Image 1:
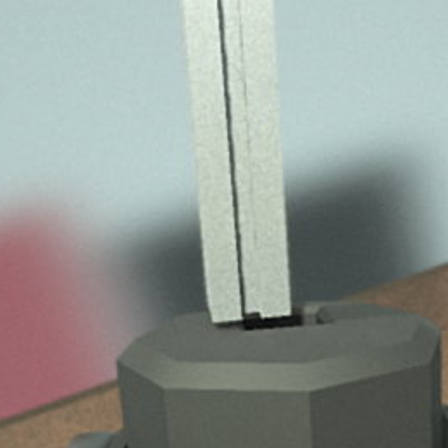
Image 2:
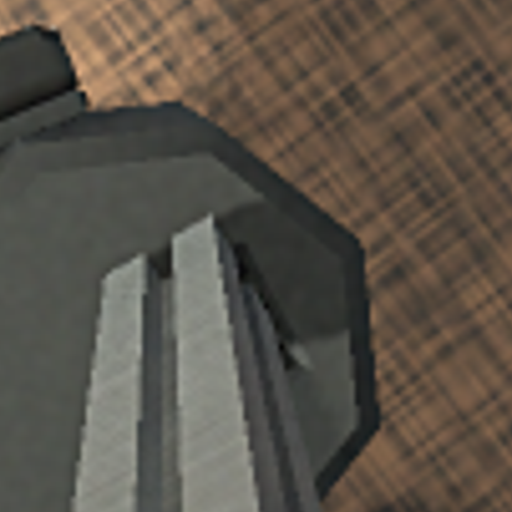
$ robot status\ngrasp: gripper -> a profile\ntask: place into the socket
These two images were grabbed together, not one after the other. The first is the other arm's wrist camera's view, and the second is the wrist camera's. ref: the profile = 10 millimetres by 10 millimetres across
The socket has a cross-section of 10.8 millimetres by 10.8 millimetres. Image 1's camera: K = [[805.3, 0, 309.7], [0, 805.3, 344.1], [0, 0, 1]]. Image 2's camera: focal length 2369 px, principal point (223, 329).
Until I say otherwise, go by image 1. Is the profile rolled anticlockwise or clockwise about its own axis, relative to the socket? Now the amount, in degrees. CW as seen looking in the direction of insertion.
anticlockwise, 1 deg
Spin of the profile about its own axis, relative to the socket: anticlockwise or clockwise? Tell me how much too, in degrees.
anticlockwise, 1 deg
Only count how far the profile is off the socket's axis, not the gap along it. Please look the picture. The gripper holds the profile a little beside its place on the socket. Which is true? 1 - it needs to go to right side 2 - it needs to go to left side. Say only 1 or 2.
1
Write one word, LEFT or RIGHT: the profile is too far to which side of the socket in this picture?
LEFT
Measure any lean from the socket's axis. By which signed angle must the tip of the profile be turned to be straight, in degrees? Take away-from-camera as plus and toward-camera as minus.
-5°
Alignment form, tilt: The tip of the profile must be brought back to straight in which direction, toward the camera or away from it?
The tip must be brought back 5° toward the camera.
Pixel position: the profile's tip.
(247, 308)
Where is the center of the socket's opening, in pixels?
(282, 317)
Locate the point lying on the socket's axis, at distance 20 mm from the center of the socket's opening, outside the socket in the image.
(273, 165)
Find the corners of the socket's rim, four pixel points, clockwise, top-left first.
(239, 313), (315, 307), (329, 322), (246, 329)
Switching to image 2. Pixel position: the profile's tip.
(188, 297)
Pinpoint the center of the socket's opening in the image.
(213, 342)
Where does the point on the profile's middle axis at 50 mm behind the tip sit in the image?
(198, 434)
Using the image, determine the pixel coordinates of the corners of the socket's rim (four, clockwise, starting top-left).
(126, 318), (239, 254), (300, 366), (188, 428)
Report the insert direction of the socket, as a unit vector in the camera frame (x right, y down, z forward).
[-0.11, -0.15, 0.98]
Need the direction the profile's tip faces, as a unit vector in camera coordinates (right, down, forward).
[-0.03, -0.18, 0.98]
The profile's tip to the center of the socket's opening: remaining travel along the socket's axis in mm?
2 mm
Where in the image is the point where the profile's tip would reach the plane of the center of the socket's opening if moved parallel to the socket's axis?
(186, 294)
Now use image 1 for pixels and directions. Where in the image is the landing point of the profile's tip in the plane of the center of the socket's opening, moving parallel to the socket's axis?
(248, 320)
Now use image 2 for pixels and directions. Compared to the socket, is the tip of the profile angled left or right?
Right.
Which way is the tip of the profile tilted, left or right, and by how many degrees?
Right, 5 degrees
